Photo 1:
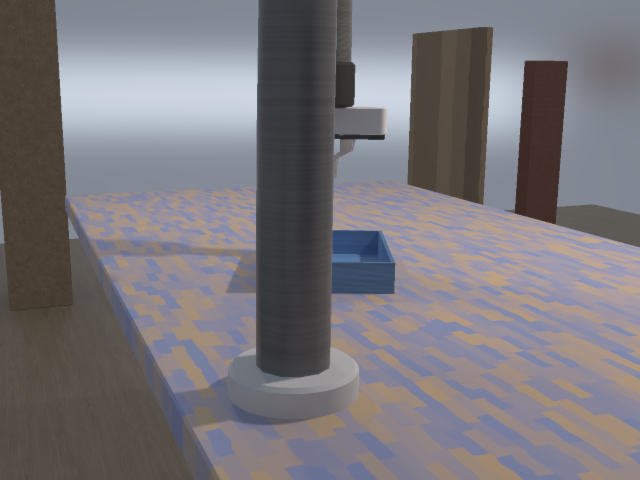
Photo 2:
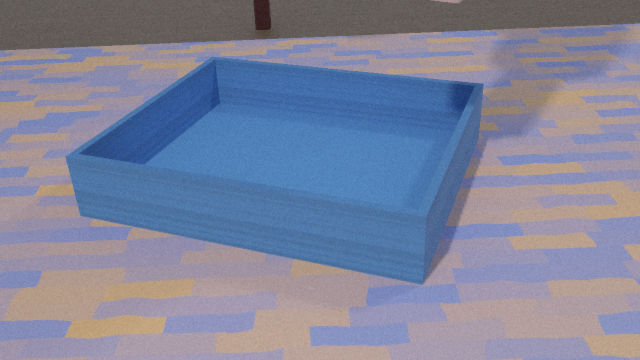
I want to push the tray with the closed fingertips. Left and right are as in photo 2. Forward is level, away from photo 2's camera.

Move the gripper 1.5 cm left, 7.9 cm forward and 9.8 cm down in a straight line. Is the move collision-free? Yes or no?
No
